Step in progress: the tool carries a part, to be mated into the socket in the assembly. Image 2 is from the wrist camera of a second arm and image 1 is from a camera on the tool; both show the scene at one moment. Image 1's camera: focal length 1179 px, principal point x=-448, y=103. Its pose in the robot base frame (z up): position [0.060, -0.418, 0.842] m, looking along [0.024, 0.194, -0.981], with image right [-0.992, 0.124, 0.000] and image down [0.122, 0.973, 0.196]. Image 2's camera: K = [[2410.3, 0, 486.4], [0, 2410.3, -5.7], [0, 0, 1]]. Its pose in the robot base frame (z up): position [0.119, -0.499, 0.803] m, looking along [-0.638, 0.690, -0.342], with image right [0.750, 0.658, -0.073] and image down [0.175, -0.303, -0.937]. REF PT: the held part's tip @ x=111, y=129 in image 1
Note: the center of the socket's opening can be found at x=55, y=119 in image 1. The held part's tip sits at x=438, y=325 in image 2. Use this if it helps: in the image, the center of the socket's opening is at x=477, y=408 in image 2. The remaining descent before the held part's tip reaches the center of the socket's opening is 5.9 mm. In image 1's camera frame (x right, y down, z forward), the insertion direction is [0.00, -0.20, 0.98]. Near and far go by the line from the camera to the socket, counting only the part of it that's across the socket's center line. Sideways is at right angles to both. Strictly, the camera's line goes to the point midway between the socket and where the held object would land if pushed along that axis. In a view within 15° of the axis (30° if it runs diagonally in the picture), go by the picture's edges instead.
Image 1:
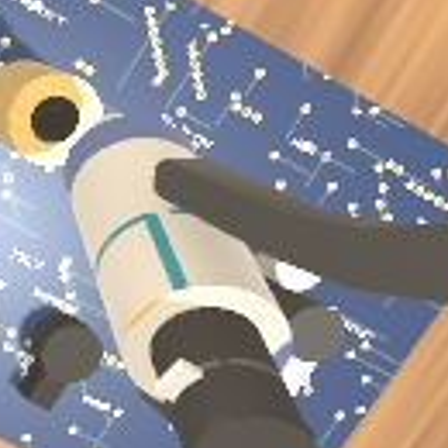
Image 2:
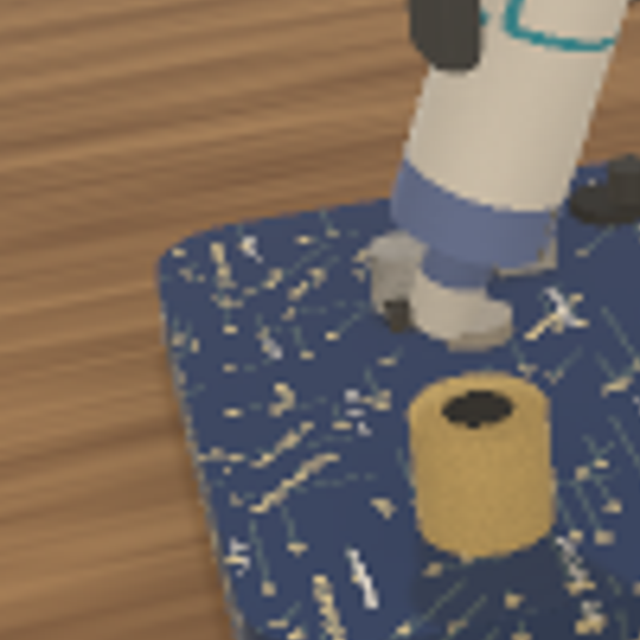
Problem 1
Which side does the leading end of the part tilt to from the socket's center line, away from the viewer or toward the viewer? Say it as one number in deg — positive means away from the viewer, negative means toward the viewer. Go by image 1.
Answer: +4
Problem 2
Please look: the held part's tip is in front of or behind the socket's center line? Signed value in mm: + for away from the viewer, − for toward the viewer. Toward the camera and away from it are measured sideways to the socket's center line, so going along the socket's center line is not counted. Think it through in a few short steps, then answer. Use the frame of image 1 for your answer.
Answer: Image 1: leading end at x=111, y=129, socket at x=55, y=119
Image 2: leading end at x=438, y=325, socket at x=477, y=408
Let g be the gap along the axis, d the offset away from image 1's camera, and s the offset downward in image 1
s ≈ -1.7 mm
In image 1 it looks 5.4 mm out along the axis: 0.44 g + 0.9 d + 0.01 s = 5.4
In image 2 it looks 6.4 mm out along the axis: 0.87 g + 0.48 d + 0.12 s = 6.4
Solving: g = 5.8 mm, d = 3.2 mm
Answer: +3.2
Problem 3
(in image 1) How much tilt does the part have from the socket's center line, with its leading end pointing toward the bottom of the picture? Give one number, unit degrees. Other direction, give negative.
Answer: -20
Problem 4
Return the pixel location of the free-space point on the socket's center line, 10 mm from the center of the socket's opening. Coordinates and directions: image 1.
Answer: x=95, y=139
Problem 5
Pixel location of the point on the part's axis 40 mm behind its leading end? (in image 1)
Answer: x=215, y=371
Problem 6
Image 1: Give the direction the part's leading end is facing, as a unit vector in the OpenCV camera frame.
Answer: [0.21, -0.45, 0.87]
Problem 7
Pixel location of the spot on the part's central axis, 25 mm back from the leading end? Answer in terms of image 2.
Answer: x=530, y=26
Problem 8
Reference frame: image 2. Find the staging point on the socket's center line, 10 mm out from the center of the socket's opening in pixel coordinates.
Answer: x=467, y=290
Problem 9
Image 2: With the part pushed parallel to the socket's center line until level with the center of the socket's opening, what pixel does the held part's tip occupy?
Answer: x=444, y=393
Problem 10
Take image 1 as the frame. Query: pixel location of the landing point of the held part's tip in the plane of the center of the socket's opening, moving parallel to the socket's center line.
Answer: x=87, y=118
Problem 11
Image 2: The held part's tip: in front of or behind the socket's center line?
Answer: behind
